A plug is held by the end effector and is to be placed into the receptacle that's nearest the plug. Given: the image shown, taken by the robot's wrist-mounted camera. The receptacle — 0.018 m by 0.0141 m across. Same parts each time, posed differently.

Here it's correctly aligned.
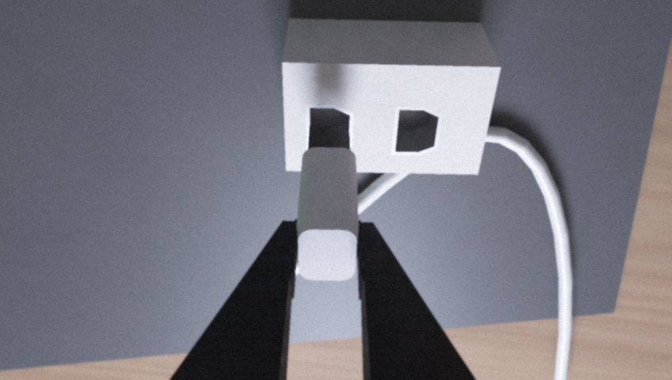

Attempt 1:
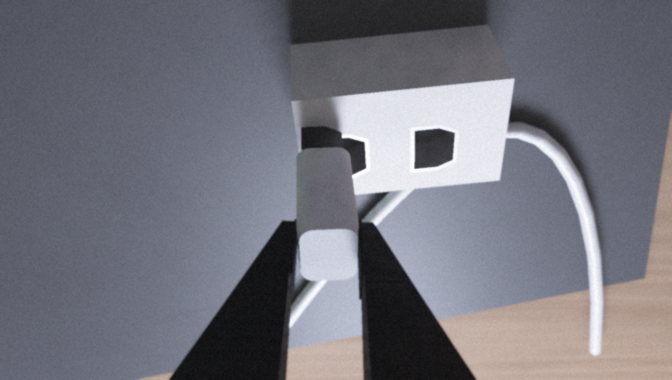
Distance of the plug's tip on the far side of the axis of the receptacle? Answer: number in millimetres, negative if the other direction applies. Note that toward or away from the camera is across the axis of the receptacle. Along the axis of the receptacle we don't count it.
-6.5
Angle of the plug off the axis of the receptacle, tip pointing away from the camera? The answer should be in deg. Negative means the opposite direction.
5
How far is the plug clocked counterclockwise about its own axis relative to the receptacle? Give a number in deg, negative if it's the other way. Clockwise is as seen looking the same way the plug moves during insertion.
-5

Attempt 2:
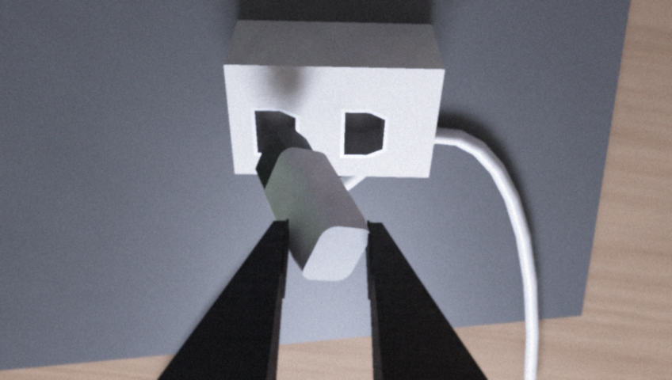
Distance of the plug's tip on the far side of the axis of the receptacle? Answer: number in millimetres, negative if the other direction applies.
-0.7
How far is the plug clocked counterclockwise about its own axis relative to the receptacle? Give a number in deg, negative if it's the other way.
-24

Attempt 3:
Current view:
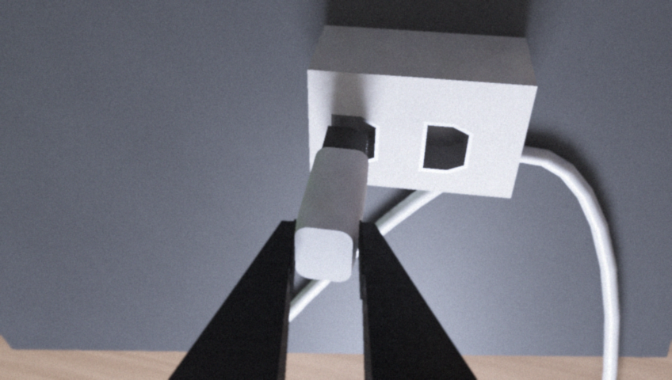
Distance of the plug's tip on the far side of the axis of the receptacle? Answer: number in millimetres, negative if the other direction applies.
1.2
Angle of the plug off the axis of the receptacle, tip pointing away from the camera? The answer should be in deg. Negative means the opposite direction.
0
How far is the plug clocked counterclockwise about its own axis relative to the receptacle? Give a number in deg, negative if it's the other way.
-1

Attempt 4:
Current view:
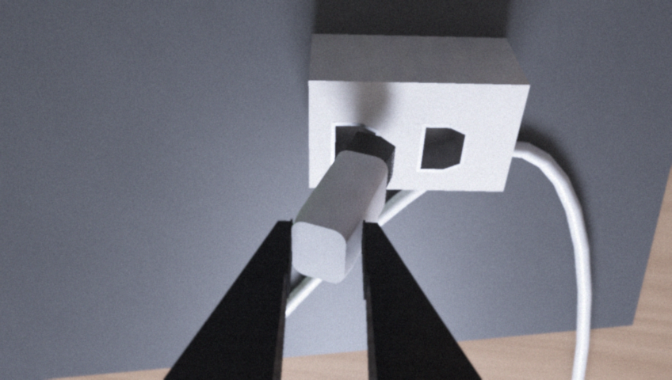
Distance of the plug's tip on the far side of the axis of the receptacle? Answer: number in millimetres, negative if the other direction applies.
-0.6
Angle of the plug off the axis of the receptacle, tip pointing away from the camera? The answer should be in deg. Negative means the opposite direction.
5
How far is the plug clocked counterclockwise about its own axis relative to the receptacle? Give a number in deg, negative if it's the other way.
0

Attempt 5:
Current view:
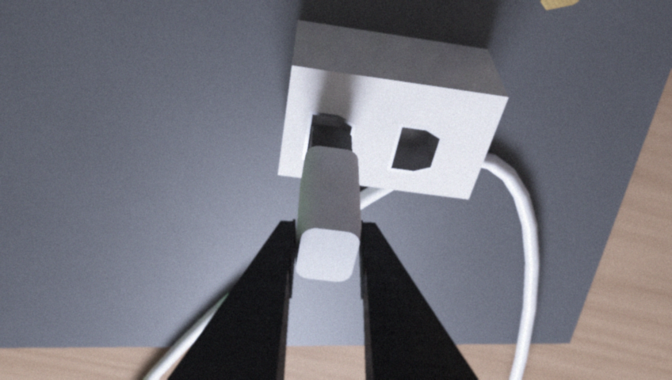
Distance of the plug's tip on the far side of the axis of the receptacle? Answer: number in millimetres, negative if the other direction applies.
0.0
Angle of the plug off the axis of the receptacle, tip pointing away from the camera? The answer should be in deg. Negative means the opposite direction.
0
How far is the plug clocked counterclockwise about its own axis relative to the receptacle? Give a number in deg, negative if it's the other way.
0

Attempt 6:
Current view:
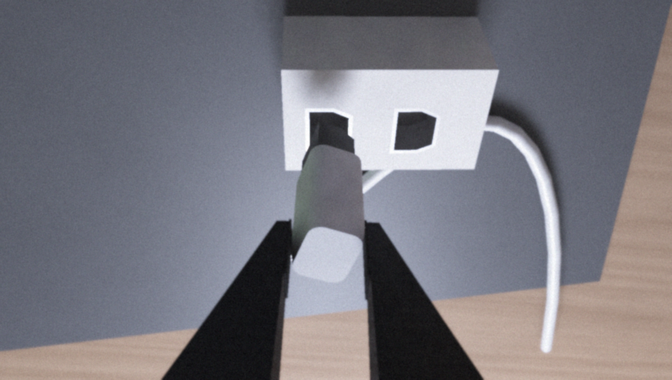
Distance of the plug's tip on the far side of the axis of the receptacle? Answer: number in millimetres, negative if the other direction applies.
-2.3
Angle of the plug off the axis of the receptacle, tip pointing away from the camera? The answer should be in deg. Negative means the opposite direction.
6
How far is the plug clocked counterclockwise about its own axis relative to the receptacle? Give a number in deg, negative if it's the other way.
-20

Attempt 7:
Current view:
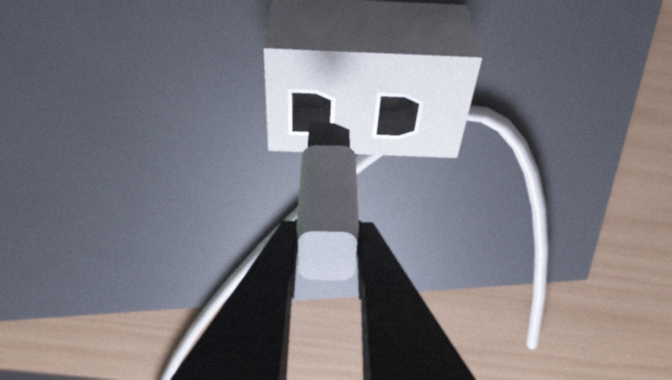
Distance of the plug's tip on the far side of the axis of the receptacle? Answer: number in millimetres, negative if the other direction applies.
0.0
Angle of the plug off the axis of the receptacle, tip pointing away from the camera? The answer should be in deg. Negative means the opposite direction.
4
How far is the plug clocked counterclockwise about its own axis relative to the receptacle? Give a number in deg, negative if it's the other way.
1
